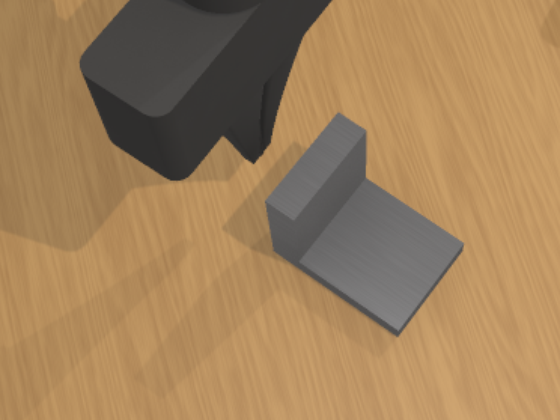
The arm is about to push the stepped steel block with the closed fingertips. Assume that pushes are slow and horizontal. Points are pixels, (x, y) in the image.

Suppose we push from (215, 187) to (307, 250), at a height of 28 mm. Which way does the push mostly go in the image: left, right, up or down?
right

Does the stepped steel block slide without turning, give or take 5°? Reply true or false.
false
